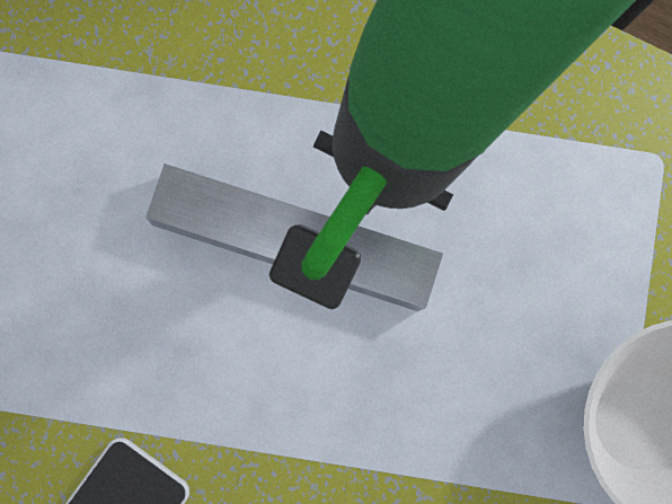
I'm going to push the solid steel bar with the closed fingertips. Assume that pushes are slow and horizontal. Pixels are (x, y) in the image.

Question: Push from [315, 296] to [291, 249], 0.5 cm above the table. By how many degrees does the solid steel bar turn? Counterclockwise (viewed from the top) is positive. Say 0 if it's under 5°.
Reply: 0
